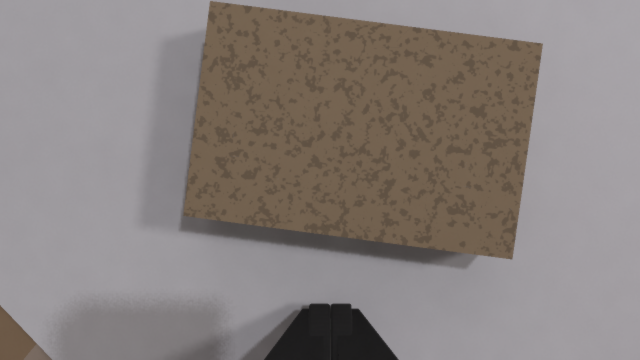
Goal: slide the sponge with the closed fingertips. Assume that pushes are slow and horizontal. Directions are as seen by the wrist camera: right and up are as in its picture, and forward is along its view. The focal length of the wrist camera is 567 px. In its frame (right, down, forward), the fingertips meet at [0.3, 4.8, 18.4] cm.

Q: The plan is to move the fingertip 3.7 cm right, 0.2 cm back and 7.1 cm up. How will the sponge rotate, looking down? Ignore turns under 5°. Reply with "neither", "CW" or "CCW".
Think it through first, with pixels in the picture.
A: The push goes from [330, 327] to [446, 106].
In the picture, it goes mostly up.
The center of mass is at [359, 133].
The push's line passes right of the center of mass.
Pushing up, right of the center of mass, turns it counterclockwise.
Answer: CCW
